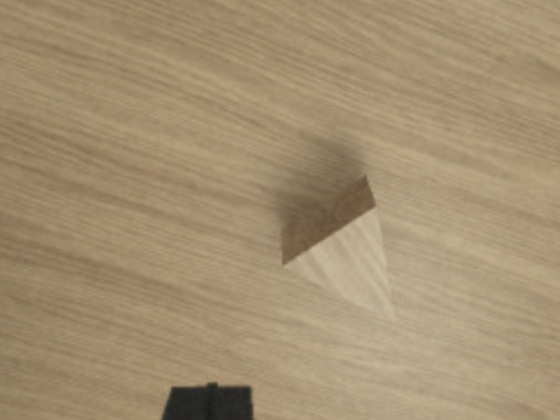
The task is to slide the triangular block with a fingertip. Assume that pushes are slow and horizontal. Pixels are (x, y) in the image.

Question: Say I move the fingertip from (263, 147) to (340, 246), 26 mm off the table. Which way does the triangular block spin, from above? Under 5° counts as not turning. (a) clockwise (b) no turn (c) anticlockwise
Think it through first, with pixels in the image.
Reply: In the image, it goes mostly down.
The center of mass is at (347, 248). Projected to the push's height, it's at (349, 257).
The push's line passes through the center of mass.
Pushing down, through the center of mass, slides it with almost no turn.
Answer: b
